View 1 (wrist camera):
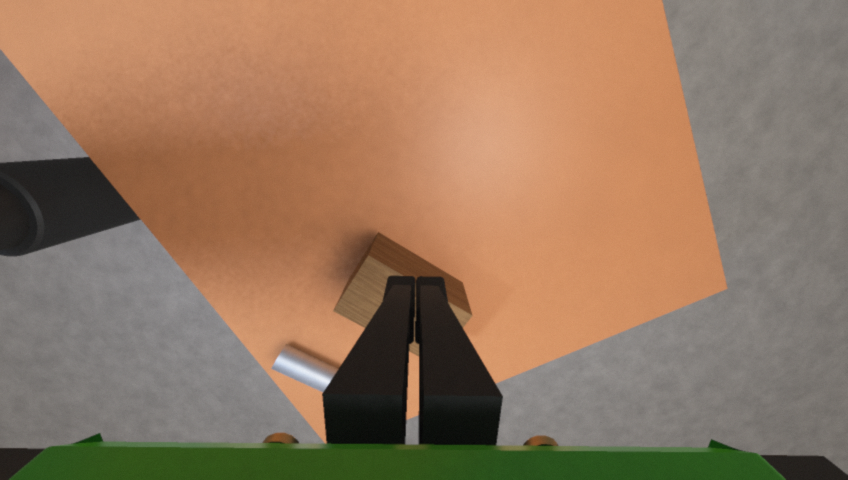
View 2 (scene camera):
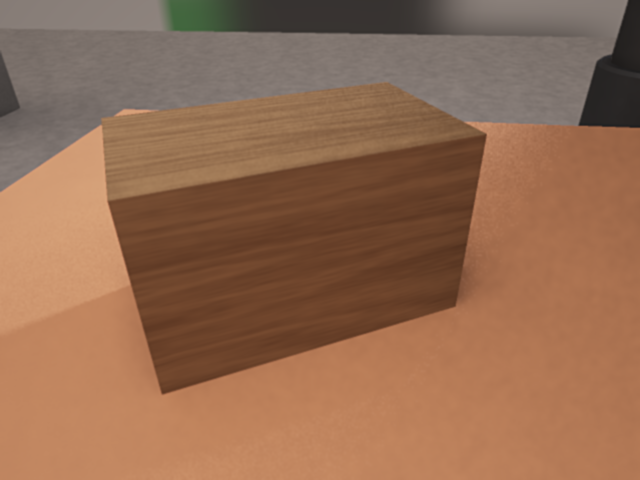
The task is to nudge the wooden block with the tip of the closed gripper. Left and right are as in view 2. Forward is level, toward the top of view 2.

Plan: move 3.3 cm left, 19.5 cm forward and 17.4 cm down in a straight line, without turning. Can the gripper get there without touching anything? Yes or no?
Yes
